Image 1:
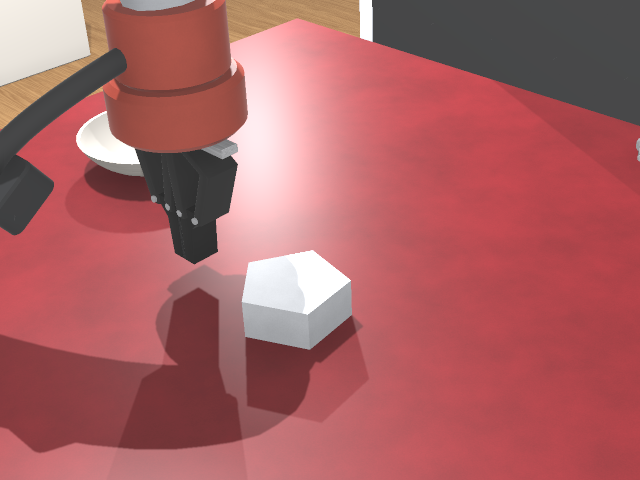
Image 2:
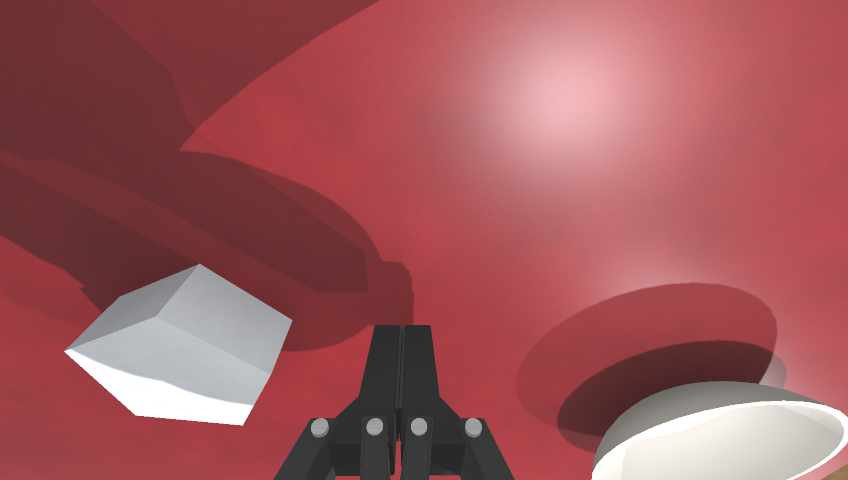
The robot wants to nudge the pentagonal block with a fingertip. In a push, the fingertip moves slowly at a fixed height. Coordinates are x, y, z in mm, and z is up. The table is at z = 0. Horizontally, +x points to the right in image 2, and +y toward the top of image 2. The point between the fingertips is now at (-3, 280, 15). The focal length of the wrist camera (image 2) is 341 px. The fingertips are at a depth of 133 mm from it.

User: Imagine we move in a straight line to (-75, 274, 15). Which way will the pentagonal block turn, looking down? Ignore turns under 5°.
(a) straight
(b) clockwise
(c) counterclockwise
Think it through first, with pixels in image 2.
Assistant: The push goes from (403, 342) to (222, 353).
In image 2, it goes mostly left.
The center of mass is at (196, 351). Projected to the push's height, it's at (193, 356).
The push's line passes through the center of mass.
Pushing left, through the center of mass, slides it with almost no turn.
Answer: a
